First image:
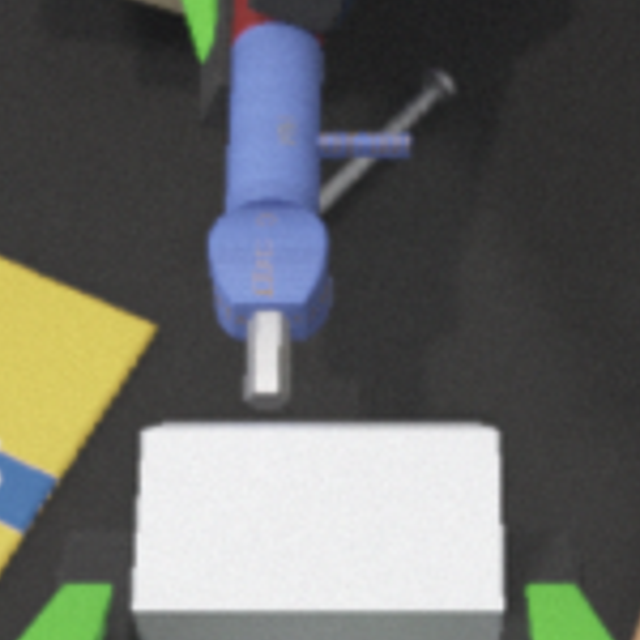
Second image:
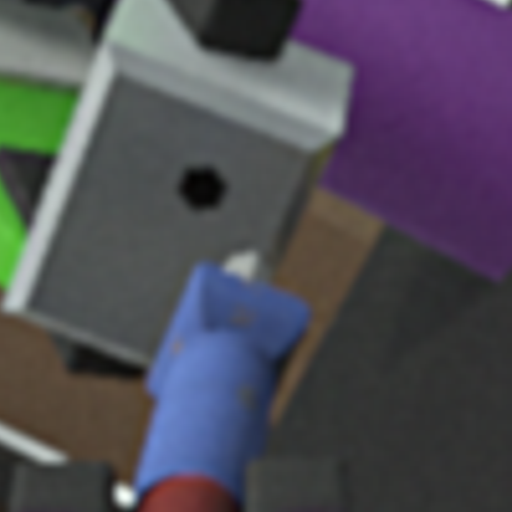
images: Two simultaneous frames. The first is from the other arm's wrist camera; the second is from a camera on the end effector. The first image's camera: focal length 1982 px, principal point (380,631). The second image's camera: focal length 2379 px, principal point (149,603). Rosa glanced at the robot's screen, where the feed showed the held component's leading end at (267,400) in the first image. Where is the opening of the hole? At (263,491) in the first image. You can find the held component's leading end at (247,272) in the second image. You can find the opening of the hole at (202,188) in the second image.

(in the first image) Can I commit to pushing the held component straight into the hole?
No. Move the held component 5 mm toward the camera. Then slide it straight in.
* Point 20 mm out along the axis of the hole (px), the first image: (269,278)
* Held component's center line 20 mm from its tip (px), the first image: (272,204)
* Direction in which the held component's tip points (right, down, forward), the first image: [0.00, 0.90, -0.43]
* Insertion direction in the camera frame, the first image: [0.00, 0.90, -0.43]
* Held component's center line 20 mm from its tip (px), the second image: (217,399)
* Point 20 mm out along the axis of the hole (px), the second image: (169,300)
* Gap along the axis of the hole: 11 mm
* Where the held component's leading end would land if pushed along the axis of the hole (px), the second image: (262,210)
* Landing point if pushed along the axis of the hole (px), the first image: (263,522)

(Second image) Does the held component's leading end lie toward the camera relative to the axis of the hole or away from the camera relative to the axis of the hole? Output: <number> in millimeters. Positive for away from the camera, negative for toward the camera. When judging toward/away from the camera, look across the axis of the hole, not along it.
0
